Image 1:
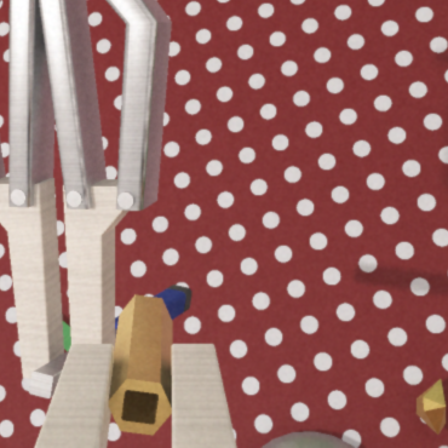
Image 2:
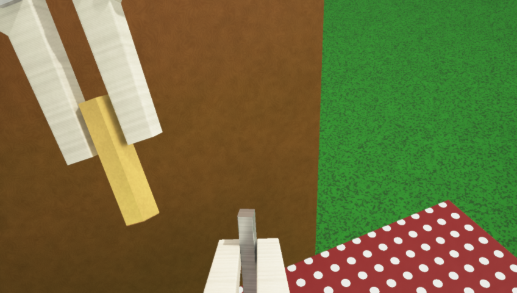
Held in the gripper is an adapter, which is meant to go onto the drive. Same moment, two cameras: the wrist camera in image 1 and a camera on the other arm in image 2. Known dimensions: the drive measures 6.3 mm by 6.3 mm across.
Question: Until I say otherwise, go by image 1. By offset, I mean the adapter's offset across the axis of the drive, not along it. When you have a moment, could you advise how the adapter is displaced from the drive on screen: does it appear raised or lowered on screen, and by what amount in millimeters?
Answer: Raised, 23.2 mm
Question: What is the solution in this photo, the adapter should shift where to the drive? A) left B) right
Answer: A
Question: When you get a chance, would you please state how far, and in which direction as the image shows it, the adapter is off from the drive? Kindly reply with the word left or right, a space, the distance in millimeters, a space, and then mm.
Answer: right 34.5 mm
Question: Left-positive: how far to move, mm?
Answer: 34.5 mm
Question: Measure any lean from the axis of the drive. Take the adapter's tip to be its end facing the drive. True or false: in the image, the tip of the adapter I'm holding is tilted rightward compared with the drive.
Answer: False
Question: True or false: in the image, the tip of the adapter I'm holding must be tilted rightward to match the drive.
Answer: True
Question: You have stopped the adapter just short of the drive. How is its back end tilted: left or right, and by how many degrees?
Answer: Right, 15°
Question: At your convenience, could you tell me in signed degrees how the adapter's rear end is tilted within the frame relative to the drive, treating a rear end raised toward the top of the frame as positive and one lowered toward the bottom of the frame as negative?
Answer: -13°
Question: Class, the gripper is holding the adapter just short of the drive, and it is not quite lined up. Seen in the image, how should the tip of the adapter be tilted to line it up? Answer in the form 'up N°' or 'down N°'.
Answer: down 13°
